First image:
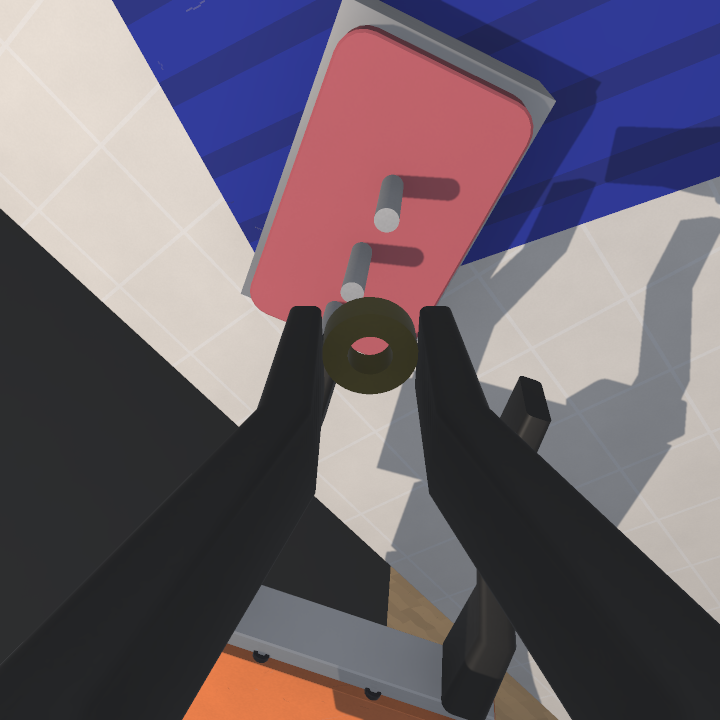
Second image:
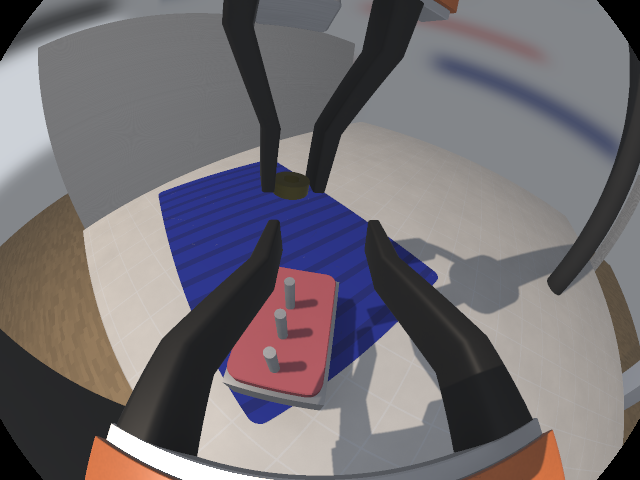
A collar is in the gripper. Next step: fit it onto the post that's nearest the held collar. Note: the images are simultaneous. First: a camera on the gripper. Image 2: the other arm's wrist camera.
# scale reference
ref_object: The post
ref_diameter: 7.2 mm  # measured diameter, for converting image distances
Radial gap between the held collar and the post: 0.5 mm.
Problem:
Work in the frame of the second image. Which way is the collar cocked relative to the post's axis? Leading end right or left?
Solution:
Left
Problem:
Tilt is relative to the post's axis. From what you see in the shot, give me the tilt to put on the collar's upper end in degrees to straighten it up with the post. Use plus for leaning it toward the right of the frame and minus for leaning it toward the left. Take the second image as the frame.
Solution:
-6°
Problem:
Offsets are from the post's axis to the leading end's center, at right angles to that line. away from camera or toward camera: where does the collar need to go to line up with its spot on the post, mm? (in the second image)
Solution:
toward camera, 2 mm
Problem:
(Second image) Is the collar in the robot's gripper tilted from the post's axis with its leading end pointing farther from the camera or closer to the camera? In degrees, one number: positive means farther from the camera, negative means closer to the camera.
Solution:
-1
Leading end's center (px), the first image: (369, 336)
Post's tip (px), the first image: (386, 220)
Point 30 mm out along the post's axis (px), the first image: (378, 266)
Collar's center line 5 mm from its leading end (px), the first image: (370, 351)
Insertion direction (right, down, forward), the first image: [0.10, -0.56, 0.82]
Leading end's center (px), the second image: (289, 191)
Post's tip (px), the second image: (289, 281)
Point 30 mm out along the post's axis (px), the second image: (288, 248)
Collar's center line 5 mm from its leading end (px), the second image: (291, 181)
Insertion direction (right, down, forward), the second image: [-0.08, 0.75, 0.66]
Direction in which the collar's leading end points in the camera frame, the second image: [-0.18, 0.76, 0.63]
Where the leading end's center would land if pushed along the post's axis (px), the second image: (290, 278)
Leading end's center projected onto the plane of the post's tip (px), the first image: (389, 212)
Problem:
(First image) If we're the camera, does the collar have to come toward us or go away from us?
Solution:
away from us
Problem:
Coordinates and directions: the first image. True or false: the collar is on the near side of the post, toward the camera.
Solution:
True
